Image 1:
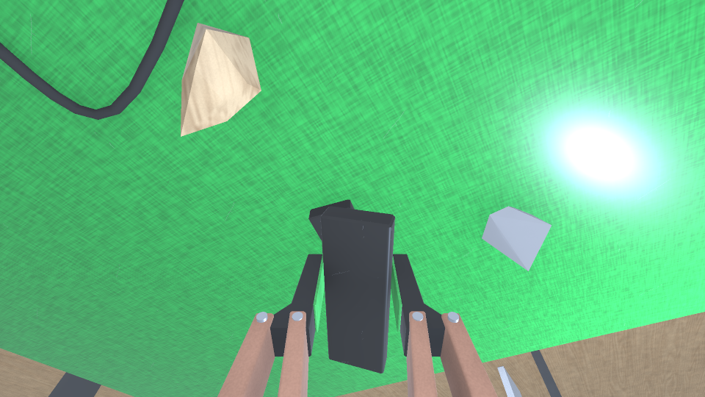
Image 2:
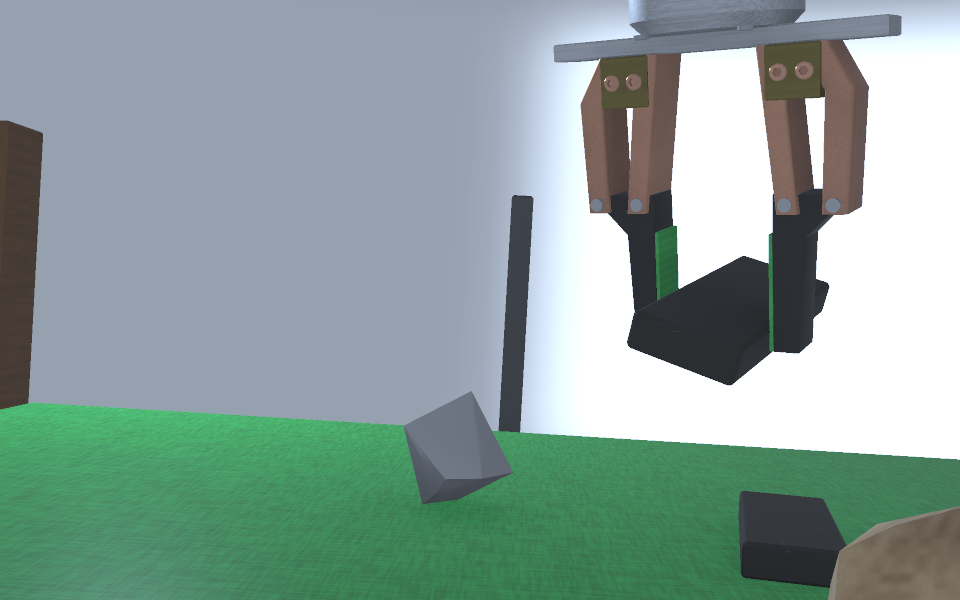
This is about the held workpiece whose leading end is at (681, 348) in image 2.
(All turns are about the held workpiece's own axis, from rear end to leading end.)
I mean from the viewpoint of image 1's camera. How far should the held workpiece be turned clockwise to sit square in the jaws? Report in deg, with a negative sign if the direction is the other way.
-16
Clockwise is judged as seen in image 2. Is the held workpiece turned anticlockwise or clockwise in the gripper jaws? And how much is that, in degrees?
16° clockwise
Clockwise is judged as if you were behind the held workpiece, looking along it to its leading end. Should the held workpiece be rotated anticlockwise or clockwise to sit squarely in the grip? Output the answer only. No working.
Clockwise
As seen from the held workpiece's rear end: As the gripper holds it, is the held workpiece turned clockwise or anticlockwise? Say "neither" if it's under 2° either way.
Anticlockwise
